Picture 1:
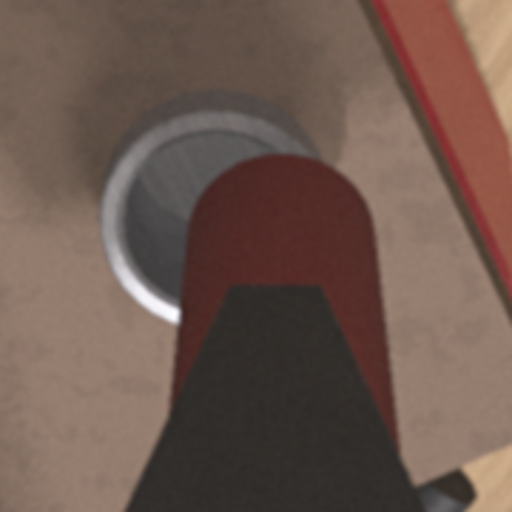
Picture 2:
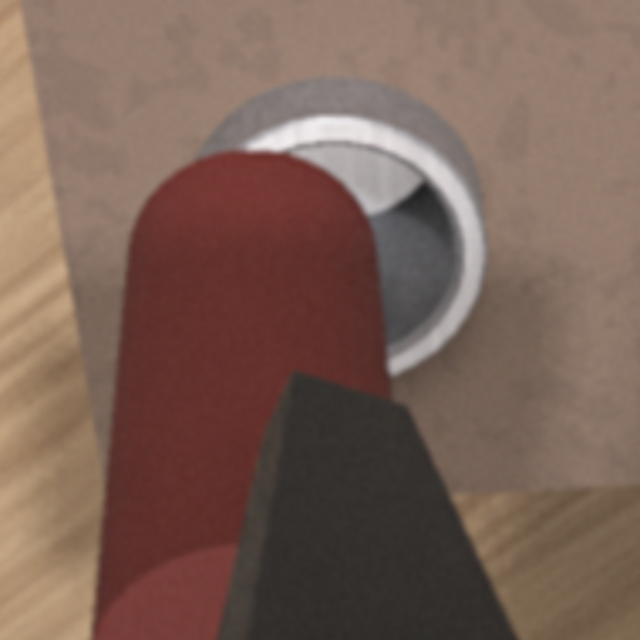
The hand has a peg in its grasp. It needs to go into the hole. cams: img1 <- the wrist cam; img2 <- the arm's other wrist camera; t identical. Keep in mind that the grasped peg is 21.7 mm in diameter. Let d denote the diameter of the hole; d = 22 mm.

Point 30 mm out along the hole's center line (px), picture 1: (214, 336)
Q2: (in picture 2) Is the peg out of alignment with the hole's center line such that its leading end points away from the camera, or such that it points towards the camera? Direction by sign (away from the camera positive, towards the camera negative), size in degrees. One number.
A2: 1.5
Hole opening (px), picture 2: (333, 259)
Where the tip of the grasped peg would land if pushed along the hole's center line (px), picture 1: (279, 224)
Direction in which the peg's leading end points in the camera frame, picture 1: [0.01, -0.51, 0.86]
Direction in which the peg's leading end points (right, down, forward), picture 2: [0.00, -0.60, 0.80]
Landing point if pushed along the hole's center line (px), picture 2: (254, 233)
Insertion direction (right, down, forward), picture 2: [0.04, -0.62, 0.79]
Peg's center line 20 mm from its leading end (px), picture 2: (252, 384)
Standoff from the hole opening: 5.2 mm
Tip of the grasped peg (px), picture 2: (252, 262)
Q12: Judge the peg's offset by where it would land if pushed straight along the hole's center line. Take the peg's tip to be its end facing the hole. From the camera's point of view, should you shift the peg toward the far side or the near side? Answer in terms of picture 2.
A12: The far side
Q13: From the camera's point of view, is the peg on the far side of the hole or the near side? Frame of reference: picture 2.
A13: The near side
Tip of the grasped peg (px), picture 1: (281, 242)
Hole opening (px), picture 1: (216, 225)
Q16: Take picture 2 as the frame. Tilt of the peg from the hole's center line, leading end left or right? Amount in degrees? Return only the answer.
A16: 2.0° left
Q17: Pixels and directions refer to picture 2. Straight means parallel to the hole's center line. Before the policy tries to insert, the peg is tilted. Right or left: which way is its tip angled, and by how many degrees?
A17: Left, 2.0 degrees
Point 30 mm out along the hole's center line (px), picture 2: (331, 452)
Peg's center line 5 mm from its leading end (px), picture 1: (281, 260)
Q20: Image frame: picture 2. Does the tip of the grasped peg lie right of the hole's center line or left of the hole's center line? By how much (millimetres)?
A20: 7.0 mm left
